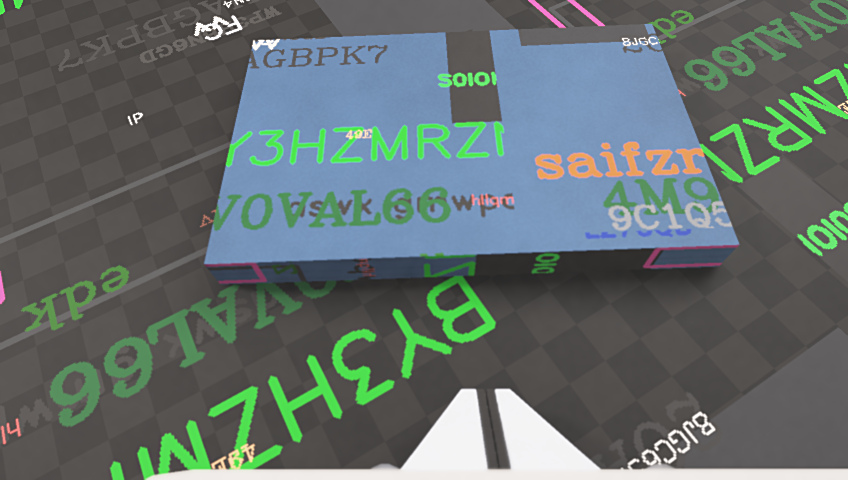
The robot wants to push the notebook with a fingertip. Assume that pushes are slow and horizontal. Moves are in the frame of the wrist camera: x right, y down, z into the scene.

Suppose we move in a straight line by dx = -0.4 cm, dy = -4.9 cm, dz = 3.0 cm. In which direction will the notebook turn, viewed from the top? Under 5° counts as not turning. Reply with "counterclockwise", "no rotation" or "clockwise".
no rotation
